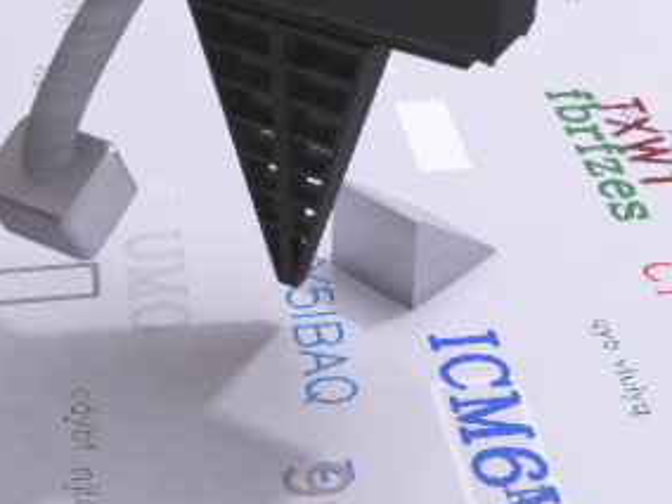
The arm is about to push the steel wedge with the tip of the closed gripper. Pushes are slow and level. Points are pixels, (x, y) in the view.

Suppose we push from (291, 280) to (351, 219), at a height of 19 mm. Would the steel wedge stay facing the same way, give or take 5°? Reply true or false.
false
